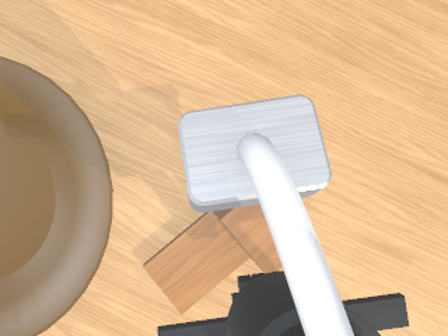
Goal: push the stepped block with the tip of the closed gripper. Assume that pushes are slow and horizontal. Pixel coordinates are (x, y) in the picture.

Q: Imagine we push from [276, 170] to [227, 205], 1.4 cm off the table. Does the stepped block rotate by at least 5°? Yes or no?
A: Yes
